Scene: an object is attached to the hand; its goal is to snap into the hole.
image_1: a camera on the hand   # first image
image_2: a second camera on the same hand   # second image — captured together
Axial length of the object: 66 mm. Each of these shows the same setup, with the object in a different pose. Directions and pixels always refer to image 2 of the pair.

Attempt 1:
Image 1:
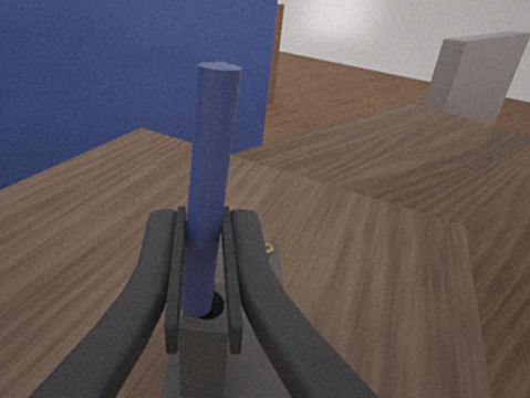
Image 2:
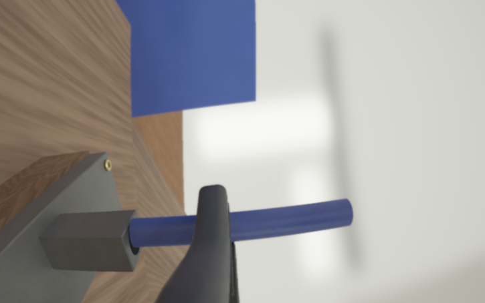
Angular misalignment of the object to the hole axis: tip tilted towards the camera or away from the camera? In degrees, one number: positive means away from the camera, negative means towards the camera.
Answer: -4
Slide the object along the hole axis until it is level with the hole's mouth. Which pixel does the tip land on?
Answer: (131, 232)
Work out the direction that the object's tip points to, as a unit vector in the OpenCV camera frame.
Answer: [-1.00, 0.08, -0.02]

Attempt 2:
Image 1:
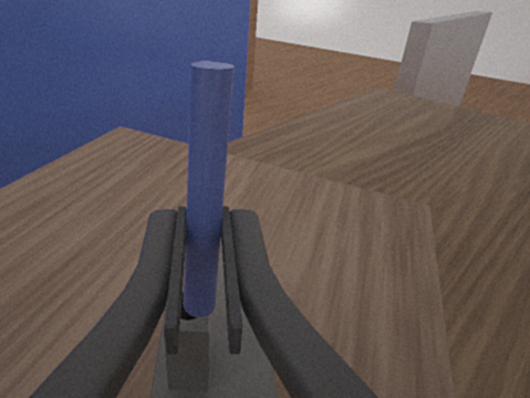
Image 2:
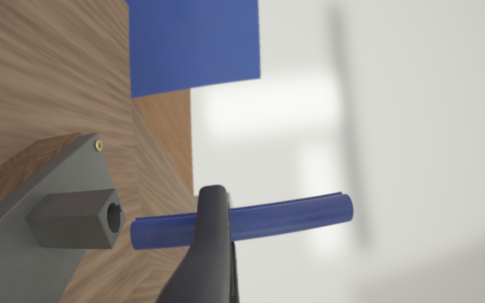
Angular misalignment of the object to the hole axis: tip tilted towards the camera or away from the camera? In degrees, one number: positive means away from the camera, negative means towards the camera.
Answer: -5
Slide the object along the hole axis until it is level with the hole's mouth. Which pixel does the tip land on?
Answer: (112, 236)
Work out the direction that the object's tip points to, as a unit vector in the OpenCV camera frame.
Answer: [-0.99, 0.12, -0.02]

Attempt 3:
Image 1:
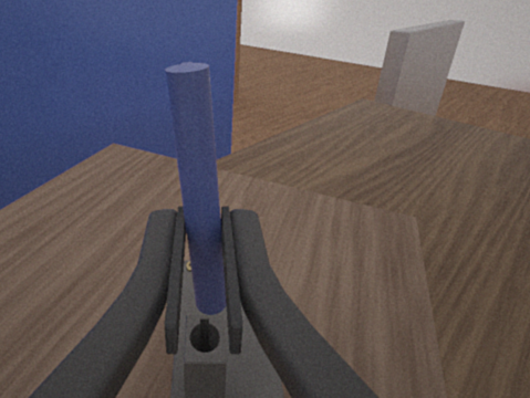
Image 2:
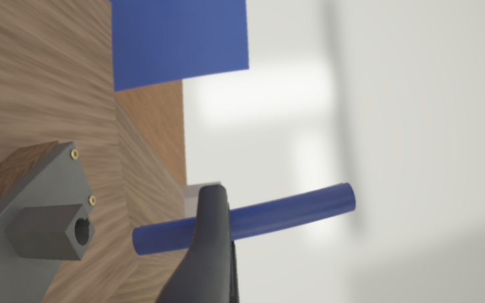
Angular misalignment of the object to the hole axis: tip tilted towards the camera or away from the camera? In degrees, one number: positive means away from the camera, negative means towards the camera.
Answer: 2
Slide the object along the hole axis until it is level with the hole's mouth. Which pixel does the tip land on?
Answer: (80, 243)
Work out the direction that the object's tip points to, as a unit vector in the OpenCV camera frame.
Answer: [-0.97, 0.22, 0.07]

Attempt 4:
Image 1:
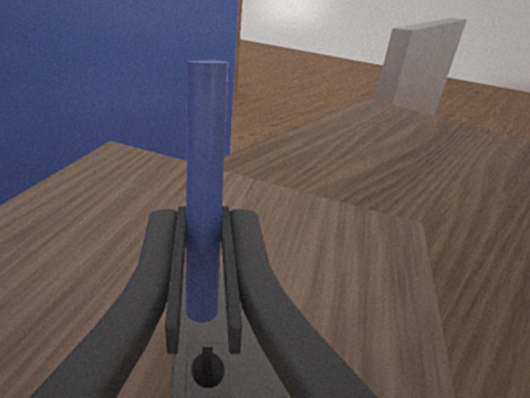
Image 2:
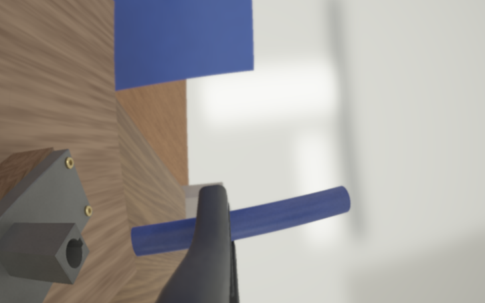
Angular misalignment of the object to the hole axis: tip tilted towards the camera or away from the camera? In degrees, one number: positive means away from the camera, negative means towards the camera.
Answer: -7
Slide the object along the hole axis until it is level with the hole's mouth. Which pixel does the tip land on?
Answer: (76, 241)
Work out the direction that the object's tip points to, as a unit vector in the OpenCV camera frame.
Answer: [-0.98, 0.17, -0.08]
